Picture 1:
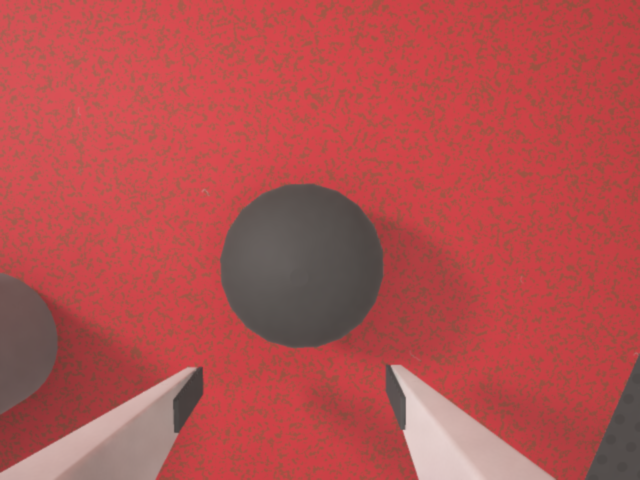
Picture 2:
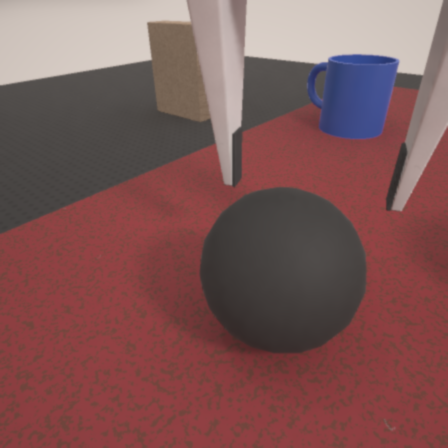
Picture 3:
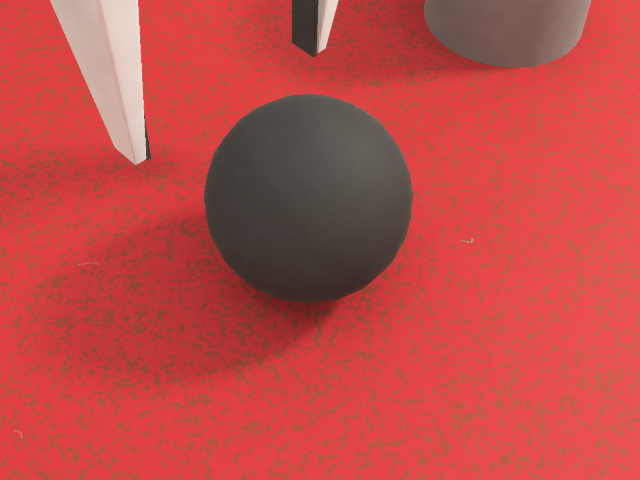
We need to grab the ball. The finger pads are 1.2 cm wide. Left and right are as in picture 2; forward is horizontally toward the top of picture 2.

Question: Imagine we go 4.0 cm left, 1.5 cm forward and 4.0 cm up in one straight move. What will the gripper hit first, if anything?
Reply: Nothing
